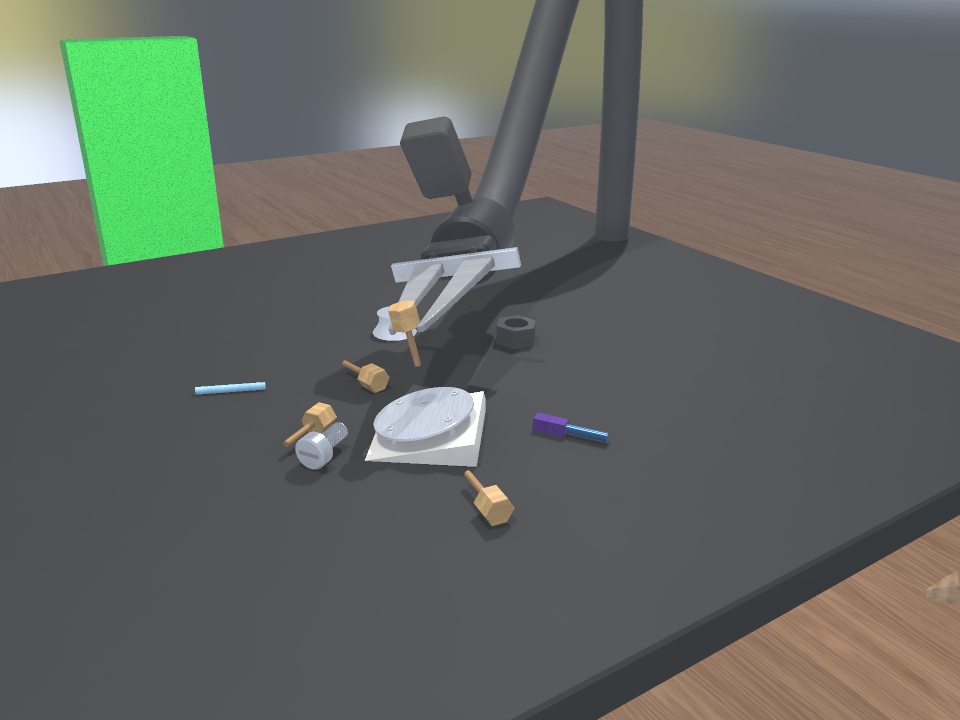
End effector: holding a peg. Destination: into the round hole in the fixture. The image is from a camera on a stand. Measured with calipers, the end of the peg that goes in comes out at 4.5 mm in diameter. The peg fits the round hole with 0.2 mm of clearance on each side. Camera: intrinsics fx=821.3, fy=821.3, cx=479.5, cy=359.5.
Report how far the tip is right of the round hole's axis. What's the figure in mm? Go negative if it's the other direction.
2.2
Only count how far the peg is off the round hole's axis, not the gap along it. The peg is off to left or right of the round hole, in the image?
Right
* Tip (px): (418, 365)
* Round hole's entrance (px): (425, 402)
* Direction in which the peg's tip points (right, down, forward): [0.22, 0.88, 0.42]
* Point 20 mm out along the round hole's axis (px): (418, 377)
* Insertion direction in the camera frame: [0.22, 0.89, 0.40]
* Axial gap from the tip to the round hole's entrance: 26.5 mm
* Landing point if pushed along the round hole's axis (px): (427, 398)
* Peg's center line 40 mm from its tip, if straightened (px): (403, 312)
